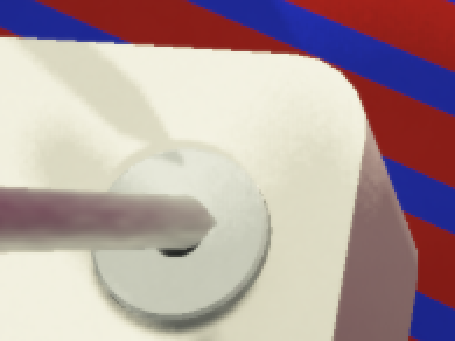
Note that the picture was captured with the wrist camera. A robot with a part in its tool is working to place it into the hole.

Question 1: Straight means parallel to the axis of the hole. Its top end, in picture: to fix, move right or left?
right
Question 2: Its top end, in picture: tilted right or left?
left
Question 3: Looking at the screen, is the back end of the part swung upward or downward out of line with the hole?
downward
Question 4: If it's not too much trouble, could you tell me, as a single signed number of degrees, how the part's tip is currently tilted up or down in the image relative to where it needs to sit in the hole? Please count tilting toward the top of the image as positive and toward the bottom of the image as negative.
+20.0°
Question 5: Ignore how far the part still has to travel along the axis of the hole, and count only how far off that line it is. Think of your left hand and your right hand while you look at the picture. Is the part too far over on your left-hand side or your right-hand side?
It's too far over on the right-hand side.
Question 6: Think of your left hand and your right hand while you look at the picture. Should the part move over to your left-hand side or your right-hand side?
It should move over to the left-hand side.
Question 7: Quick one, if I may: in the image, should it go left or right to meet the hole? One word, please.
left
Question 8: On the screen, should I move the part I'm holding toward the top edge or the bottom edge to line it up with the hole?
top
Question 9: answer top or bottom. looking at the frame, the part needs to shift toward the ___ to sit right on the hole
top
